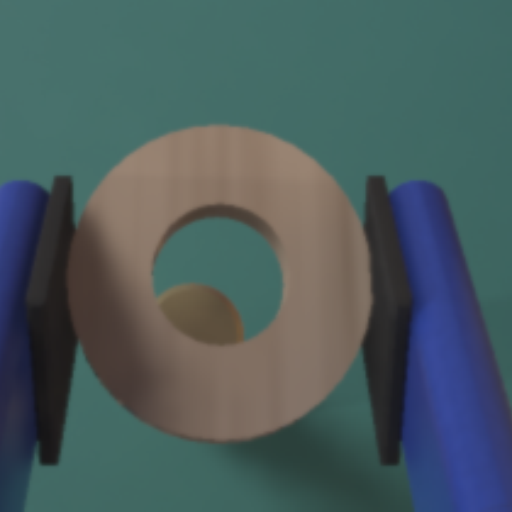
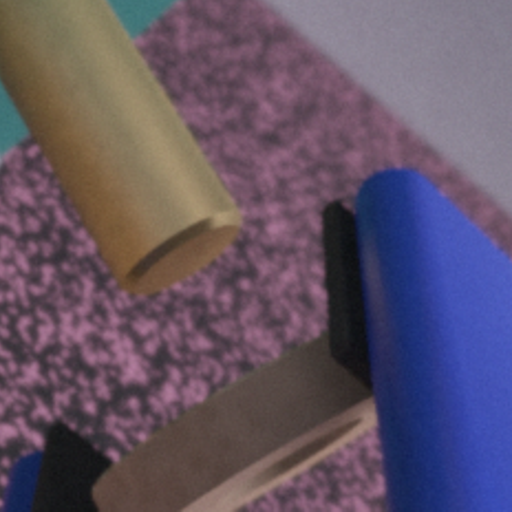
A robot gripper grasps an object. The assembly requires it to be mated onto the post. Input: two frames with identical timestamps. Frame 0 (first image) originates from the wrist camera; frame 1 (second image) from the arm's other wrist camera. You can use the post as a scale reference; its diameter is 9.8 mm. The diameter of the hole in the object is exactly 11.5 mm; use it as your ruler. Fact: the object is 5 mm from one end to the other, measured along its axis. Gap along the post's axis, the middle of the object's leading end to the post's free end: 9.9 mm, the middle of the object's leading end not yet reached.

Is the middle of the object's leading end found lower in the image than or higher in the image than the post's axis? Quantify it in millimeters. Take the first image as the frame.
2.9 mm higher

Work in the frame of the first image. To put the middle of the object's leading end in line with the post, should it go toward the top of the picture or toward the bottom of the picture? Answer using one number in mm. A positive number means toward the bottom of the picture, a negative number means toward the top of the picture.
2.9

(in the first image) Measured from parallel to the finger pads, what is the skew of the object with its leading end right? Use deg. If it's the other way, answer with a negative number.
-3

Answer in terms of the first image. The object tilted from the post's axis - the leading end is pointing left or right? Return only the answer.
Left

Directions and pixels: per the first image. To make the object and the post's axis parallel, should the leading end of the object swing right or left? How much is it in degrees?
3° right

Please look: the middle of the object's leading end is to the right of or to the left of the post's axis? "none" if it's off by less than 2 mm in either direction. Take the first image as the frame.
Right

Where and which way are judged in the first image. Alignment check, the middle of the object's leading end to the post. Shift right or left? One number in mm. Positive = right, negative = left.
-2.4

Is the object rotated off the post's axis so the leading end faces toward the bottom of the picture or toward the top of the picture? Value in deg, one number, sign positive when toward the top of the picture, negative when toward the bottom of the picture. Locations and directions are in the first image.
0
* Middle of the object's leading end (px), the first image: x=217, y=283
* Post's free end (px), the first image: x=191, y=336
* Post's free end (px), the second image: x=187, y=260
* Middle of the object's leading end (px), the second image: x=255, y=398
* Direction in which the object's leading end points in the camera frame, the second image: [-0.49, -0.80, 0.36]
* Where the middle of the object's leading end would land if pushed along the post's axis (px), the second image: x=183, y=278
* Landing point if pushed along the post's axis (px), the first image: x=217, y=303

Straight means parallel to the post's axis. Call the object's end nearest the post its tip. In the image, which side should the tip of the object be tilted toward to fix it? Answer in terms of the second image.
Left

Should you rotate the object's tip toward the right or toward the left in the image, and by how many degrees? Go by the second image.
Toward the left, 3°

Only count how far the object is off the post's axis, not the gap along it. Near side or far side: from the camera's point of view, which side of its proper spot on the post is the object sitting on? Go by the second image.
Far side

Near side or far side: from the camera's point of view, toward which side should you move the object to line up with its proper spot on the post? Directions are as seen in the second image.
Near side

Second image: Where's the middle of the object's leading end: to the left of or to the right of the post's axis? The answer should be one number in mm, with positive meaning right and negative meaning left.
-0.9
